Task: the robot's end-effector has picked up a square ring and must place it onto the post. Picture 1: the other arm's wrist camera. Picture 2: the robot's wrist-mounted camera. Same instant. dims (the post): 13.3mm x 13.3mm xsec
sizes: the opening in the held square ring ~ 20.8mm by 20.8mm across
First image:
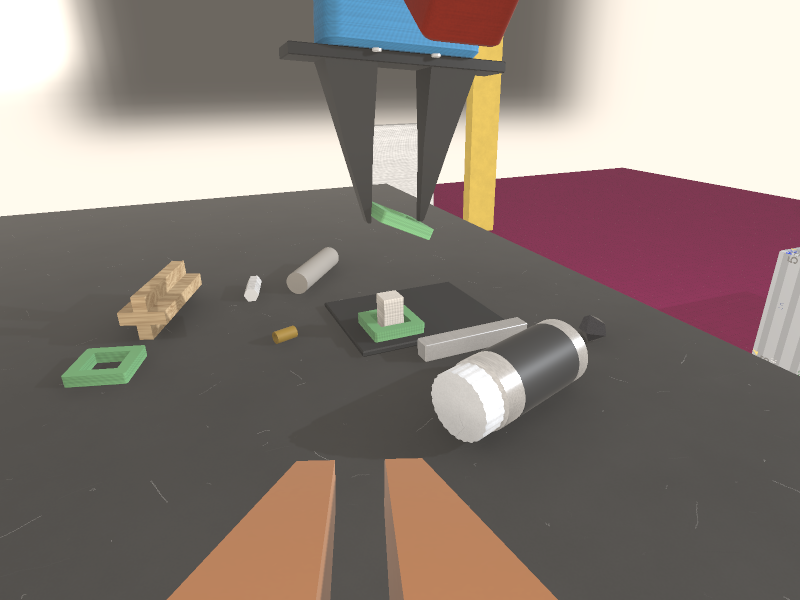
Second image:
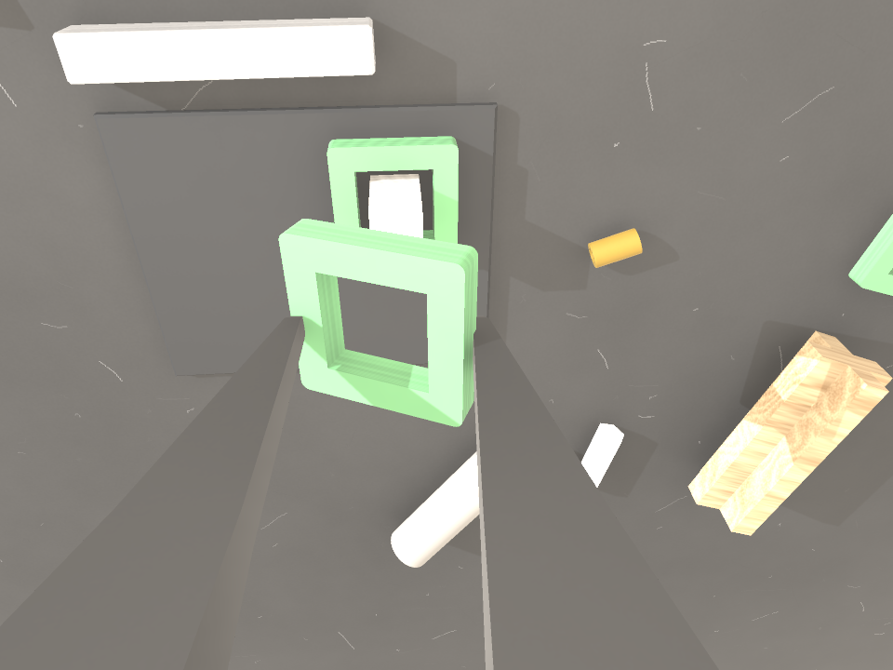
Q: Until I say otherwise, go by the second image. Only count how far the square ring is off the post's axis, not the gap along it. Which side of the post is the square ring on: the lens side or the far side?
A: the lens side

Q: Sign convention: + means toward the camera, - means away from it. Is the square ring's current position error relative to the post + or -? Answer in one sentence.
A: The error is +.

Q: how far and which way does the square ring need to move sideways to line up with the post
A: 2 mm right

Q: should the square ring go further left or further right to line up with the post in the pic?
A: further right

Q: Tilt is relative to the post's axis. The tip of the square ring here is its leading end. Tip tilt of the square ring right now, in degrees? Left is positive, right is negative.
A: -25°
